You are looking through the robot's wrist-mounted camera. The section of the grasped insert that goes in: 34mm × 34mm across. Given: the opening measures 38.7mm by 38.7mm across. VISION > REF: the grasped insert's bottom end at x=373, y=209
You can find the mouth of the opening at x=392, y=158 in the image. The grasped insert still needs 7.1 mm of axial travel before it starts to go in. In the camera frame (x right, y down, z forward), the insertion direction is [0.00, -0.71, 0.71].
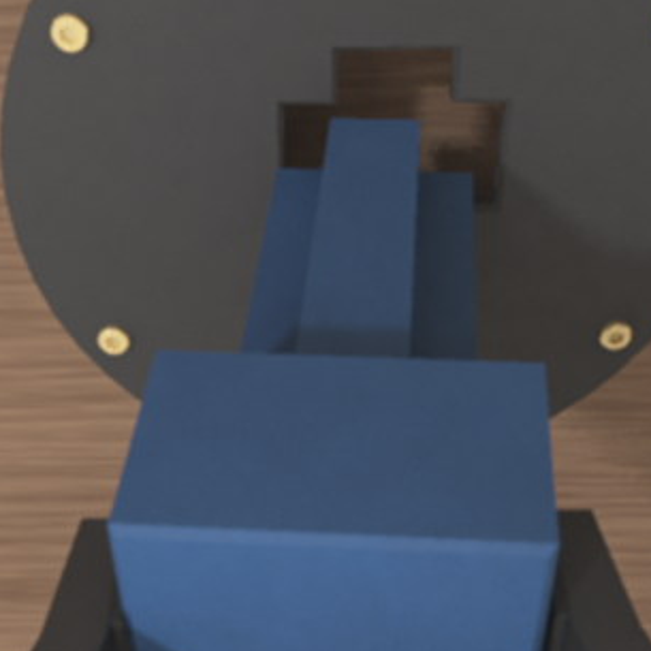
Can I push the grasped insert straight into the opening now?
Not yet. Tilt the grasped insert's tail end 5° right, pivoting on its tip. Shift the grasped insert 4.2 mm right and 5.5 mm closer to the camera. Then guide it straight in.
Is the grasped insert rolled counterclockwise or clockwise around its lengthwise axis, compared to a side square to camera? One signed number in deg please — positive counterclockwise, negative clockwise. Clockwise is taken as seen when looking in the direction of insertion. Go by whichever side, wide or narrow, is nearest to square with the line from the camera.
4
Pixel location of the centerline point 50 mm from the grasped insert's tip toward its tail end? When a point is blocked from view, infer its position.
x=357, y=383
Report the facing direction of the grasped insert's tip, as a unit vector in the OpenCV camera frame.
[0.09, -0.71, 0.70]
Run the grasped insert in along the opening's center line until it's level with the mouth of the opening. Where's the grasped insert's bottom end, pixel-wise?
x=371, y=189
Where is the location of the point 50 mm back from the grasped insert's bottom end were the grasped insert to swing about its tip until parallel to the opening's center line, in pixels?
x=387, y=383
